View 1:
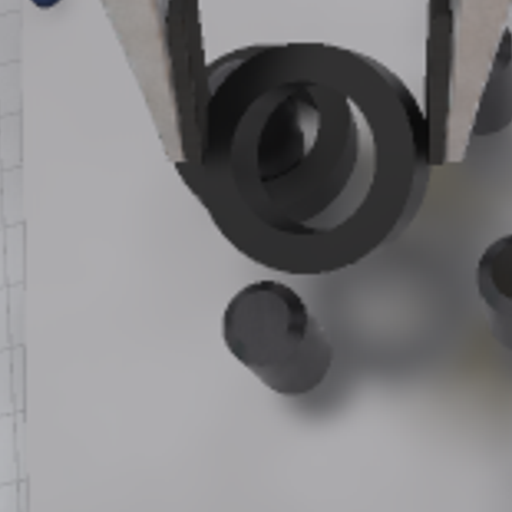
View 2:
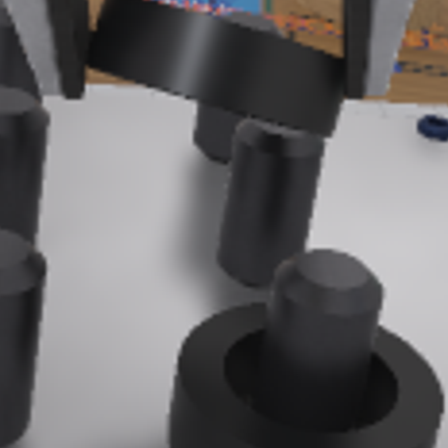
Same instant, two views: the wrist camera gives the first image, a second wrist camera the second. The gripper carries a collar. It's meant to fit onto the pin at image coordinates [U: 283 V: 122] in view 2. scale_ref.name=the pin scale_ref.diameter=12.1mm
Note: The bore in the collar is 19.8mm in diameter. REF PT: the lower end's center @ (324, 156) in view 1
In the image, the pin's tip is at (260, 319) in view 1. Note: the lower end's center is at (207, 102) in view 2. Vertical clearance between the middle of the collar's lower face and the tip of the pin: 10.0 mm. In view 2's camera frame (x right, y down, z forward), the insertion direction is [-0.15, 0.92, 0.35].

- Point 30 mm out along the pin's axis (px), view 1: (200, 251)
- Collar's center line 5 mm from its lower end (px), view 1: (312, 157)
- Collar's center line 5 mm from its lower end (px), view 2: (220, 61)
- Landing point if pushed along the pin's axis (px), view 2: (196, 178)
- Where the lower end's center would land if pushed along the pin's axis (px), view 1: (337, 183)
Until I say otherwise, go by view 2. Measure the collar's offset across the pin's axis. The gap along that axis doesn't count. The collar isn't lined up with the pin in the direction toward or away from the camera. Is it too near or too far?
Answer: Too near
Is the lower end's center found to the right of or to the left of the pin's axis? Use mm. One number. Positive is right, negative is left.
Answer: -9.6
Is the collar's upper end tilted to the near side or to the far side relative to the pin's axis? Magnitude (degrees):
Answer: Far side, 23.1 deg
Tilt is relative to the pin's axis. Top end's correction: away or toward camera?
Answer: toward
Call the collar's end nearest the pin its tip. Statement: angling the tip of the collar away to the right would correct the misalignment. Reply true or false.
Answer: true
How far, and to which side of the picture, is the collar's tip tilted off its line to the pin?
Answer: 7.3° to the left
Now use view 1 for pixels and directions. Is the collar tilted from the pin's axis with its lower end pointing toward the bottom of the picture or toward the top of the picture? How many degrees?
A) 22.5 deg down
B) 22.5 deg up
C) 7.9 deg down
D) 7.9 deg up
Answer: B
